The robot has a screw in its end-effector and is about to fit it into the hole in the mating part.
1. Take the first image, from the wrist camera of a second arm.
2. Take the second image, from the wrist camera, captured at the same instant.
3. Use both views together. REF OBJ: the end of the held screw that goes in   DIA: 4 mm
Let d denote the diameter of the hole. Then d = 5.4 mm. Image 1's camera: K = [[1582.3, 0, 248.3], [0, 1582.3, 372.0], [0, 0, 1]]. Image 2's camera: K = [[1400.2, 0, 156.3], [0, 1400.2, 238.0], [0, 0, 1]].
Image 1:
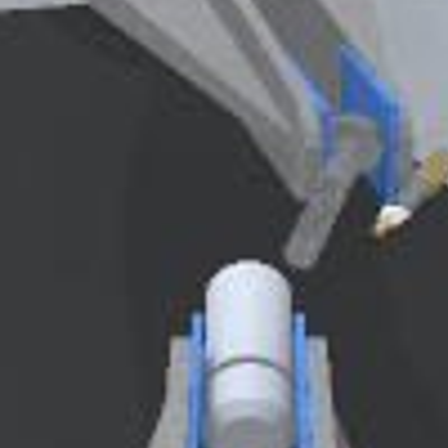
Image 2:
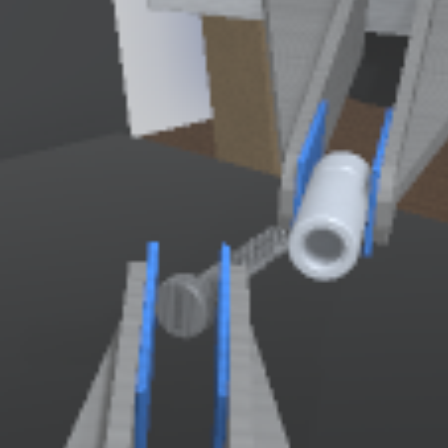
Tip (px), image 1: (299, 255)
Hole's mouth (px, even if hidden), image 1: (248, 294)
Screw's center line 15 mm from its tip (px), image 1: (333, 186)
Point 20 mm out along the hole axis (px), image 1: (248, 203)
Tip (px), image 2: (276, 240)
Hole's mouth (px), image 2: (322, 249)
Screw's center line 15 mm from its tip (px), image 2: (224, 277)
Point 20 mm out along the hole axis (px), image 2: (302, 316)
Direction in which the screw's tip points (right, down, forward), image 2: [0.51, -0.31, 0.80]
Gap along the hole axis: 4.3 mm
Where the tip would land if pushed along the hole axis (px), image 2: (280, 227)
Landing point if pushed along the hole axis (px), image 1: (300, 276)
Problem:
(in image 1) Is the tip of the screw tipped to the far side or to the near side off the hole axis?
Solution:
Far side
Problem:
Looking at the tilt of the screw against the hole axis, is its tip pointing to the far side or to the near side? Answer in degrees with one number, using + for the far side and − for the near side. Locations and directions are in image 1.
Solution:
2
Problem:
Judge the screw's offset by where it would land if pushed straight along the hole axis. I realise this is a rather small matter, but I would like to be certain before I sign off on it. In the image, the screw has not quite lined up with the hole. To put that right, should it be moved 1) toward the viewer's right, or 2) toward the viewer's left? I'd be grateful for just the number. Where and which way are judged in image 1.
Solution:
2
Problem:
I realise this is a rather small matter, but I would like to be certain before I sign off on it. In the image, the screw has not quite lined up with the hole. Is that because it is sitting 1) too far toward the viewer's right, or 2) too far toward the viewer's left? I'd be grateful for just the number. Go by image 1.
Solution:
1
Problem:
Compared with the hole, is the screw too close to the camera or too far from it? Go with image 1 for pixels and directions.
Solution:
Too close
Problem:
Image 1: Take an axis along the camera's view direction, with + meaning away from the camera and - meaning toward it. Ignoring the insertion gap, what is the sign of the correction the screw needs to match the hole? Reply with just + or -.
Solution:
+
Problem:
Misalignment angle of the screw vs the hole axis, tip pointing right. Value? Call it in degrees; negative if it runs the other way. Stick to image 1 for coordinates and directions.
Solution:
-17
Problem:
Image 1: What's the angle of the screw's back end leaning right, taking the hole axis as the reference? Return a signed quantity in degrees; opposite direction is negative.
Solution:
17
